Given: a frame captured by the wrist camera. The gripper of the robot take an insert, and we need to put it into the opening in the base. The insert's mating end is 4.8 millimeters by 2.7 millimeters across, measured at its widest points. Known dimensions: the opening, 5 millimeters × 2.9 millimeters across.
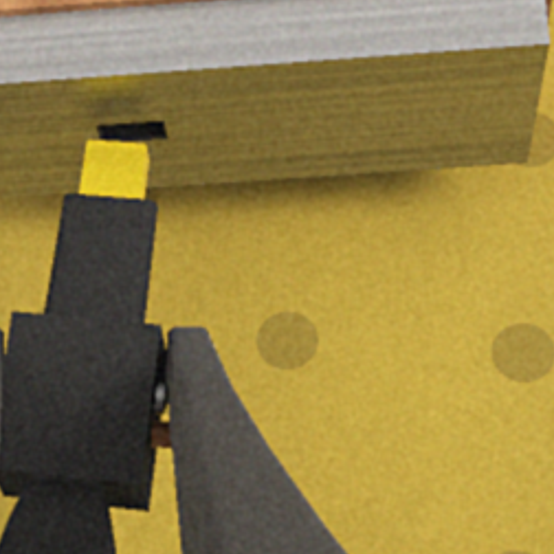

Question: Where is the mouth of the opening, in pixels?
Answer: (132, 132)
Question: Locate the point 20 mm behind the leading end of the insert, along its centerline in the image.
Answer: (84, 385)
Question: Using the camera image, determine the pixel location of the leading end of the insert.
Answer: (118, 148)
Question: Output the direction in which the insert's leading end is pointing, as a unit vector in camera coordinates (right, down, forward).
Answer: [0.14, -0.94, 0.30]
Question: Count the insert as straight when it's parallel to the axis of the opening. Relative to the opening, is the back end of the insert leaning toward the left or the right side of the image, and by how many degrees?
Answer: Toward the left side, 8.4 degrees
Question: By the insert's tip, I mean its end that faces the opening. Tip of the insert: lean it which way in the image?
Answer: Left
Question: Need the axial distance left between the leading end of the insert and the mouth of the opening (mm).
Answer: 2
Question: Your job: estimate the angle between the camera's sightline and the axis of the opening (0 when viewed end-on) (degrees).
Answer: 63.7
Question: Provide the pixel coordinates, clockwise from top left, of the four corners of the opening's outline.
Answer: (99, 126), (161, 122), (164, 137), (103, 141)
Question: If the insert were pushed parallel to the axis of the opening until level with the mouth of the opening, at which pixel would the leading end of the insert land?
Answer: (118, 124)
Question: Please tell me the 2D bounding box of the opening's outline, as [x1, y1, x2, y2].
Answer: [99, 122, 164, 141]
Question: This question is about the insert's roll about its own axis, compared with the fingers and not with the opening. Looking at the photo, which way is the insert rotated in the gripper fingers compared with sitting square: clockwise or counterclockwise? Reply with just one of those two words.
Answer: counterclockwise
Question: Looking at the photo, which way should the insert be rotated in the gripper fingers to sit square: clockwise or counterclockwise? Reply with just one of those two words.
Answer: clockwise
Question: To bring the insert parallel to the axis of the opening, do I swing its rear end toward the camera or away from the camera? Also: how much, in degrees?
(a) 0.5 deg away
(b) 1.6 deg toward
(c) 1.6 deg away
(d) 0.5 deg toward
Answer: b
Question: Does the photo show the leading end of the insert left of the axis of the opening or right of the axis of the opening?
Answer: Left
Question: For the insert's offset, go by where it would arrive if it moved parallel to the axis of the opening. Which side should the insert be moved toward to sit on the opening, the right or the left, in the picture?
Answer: right
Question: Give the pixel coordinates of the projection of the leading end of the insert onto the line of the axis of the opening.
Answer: (132, 156)
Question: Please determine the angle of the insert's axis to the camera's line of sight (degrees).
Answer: 66.0
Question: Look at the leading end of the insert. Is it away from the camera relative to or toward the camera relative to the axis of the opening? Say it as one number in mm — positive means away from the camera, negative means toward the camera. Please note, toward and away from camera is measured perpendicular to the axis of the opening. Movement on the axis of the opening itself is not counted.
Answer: -1
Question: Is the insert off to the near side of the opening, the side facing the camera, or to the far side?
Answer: near
